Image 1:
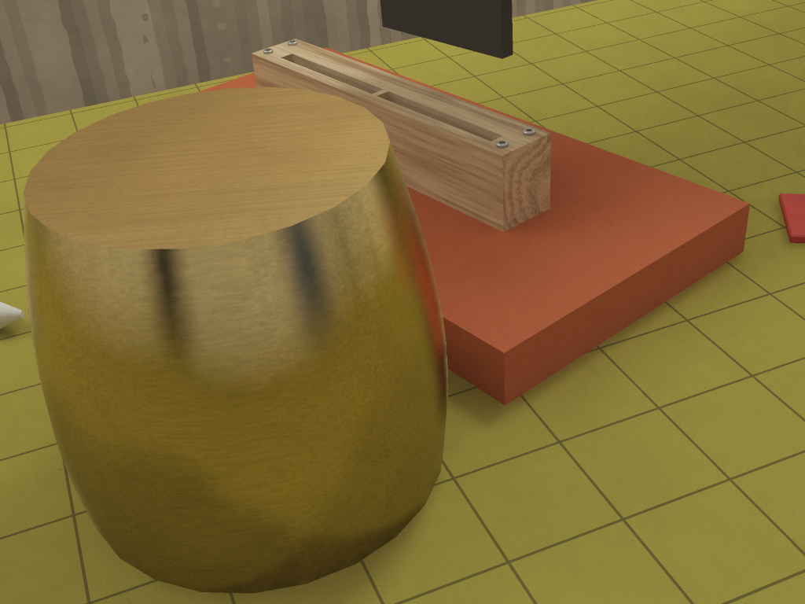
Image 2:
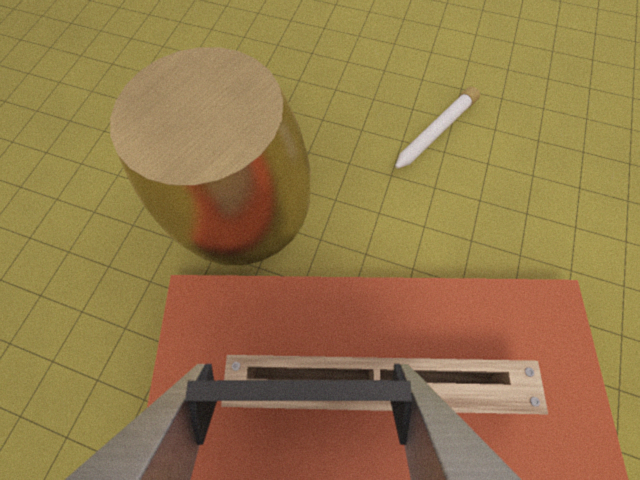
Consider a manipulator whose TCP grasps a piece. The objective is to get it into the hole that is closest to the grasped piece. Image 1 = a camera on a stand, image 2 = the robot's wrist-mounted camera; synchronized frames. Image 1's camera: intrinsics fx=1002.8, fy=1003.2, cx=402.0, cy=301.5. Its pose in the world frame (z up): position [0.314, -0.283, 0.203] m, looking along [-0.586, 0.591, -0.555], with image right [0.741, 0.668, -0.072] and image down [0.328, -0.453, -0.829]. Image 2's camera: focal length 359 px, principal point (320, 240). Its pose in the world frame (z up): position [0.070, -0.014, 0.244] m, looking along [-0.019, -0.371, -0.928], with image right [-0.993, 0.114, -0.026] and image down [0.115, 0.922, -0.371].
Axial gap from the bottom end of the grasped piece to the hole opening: 27 mm
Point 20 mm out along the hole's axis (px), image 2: (307, 373)
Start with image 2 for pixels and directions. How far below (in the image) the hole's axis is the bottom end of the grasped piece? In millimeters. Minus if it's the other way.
6
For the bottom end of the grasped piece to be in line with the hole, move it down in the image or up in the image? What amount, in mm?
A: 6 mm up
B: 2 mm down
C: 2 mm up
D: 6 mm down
A
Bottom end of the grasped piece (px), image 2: (306, 386)
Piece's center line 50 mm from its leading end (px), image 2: (300, 390)
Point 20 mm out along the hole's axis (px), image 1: (433, 63)
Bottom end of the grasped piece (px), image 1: (444, 40)
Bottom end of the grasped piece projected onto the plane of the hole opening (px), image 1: (447, 110)
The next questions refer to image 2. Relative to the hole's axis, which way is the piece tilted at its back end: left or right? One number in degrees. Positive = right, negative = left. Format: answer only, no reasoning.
1
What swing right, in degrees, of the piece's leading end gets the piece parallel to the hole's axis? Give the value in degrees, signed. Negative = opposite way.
1
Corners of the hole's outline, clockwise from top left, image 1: (376, 95), (388, 91), (503, 135), (490, 141)
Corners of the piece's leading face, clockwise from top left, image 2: (232, 379), (379, 379), (380, 393), (231, 393)
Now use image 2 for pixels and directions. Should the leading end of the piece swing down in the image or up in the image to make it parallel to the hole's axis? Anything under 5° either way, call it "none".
none
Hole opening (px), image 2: (310, 374)
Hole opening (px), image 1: (436, 114)
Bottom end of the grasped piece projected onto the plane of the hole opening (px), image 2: (309, 386)
